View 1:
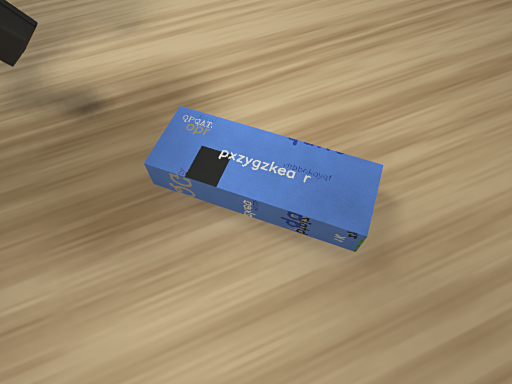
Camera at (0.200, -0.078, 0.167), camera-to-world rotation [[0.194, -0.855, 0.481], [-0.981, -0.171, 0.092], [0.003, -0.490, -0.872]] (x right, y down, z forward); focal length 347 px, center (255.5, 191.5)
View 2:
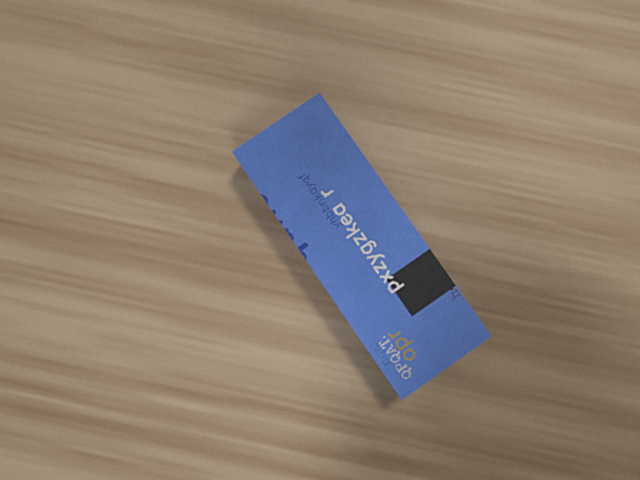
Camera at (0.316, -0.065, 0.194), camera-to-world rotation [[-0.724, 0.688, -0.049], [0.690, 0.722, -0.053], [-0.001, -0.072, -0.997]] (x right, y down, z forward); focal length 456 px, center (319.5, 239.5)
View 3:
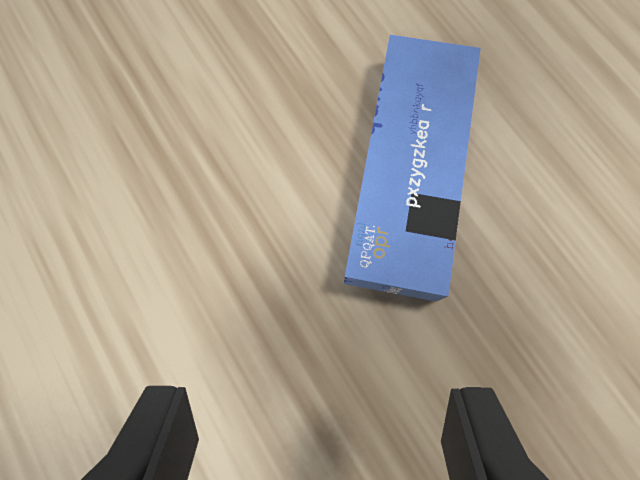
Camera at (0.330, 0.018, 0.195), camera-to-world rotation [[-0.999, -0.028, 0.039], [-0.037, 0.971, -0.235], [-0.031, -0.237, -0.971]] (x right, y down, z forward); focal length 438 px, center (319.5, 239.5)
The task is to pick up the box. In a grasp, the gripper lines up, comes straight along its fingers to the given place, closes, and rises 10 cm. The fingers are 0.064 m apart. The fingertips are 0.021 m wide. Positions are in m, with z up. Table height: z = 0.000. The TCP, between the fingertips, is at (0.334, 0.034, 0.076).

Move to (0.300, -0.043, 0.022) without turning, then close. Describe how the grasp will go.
It's held firmly, and lifts cleanly.

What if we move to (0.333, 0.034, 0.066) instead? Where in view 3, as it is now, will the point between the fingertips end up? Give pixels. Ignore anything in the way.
(321, 408)
